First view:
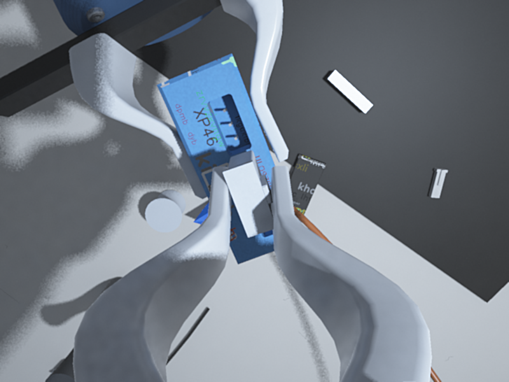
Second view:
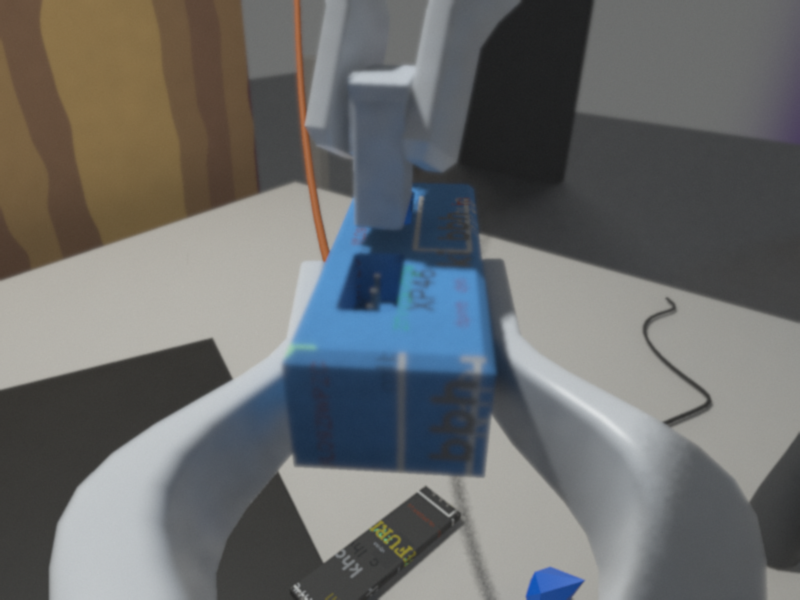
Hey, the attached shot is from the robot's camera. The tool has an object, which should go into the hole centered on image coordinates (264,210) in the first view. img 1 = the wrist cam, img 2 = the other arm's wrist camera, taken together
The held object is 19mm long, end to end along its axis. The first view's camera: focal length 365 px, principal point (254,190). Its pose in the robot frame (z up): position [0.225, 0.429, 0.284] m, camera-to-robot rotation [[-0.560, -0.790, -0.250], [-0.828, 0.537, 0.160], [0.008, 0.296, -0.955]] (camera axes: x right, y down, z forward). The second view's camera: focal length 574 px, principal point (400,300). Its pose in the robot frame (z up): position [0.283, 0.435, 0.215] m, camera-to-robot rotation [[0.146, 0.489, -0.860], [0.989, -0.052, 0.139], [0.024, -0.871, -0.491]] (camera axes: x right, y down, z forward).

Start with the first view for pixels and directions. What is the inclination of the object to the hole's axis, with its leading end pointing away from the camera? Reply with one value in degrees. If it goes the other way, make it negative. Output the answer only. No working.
0
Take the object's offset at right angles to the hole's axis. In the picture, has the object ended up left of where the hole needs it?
Yes
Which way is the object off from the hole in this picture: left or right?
left
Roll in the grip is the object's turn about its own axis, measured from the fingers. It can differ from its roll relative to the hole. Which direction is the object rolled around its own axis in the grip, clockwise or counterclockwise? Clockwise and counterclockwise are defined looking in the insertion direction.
Counterclockwise
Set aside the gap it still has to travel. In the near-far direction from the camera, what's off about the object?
It's too near the camera.
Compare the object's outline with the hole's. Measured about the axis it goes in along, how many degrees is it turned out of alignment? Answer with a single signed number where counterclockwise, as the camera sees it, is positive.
-2 degrees
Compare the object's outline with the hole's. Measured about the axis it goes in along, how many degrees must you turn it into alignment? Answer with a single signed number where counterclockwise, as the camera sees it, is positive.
+2 degrees
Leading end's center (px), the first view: (250,179)
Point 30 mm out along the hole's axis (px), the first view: (272,257)
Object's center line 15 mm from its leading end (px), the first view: (250,195)
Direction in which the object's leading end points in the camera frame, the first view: [-0.01, -0.30, 0.96]
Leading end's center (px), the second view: (385,209)
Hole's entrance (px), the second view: (391,206)
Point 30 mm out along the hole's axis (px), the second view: (391,8)
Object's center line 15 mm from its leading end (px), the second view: (386,105)
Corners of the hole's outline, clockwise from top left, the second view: (375,190), (415,191), (410,224), (364,223)
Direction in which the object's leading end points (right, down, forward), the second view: [-0.02, 0.87, 0.49]
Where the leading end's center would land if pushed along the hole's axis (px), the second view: (385,232)
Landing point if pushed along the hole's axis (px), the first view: (250,175)
